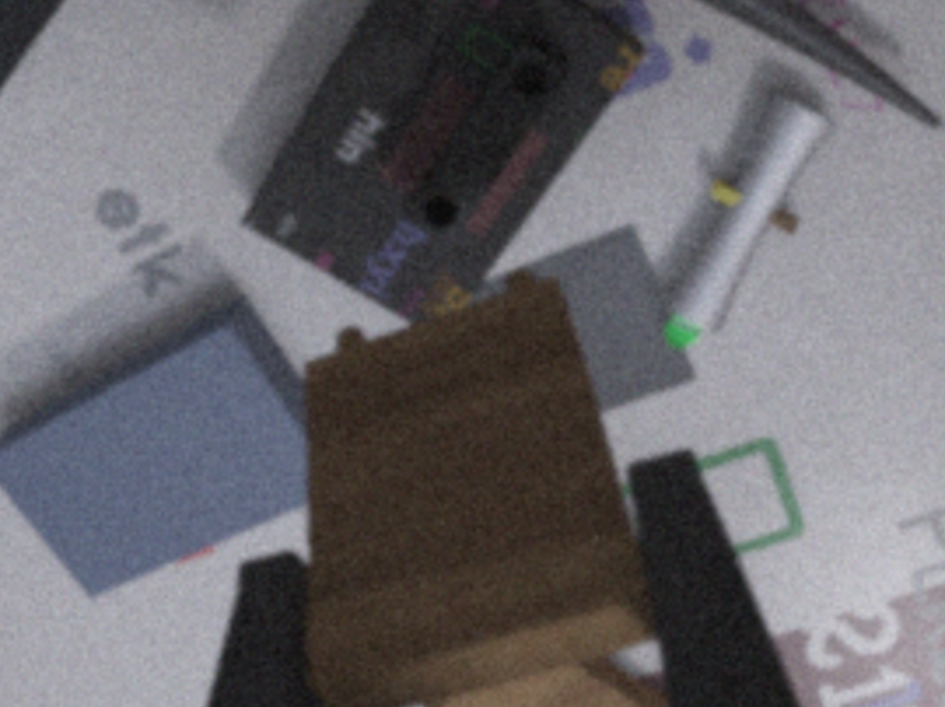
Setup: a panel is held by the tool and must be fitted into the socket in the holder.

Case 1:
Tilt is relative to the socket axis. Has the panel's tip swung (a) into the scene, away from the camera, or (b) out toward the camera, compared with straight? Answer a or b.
b
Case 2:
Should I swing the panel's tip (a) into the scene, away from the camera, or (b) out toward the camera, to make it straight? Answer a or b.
a
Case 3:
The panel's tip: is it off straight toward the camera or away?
Toward, by 9°.
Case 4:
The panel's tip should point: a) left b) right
b
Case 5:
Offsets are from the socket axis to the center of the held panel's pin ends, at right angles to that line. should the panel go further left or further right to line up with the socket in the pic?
further right
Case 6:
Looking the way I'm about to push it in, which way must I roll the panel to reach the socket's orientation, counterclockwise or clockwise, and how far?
Counterclockwise, 38°.
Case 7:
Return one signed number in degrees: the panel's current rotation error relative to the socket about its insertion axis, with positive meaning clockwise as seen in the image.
38
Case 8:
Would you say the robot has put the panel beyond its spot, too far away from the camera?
Yes
